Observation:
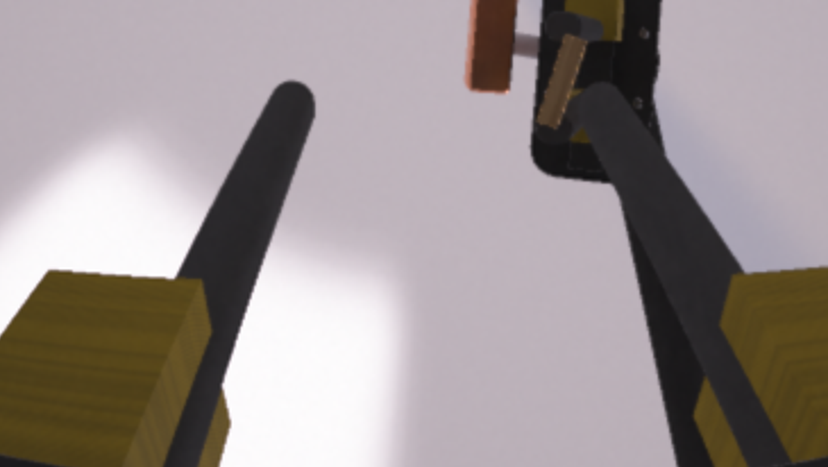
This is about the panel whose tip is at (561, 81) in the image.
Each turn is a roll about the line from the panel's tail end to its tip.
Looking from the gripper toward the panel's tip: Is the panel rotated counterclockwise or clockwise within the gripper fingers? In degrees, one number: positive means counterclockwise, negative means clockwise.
13
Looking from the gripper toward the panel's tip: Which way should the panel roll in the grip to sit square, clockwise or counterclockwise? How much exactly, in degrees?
Clockwise, 13°
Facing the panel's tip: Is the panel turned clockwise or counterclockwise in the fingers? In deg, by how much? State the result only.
Clockwise, 13°
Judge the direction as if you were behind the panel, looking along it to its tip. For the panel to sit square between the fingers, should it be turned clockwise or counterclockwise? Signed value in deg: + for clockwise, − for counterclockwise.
13
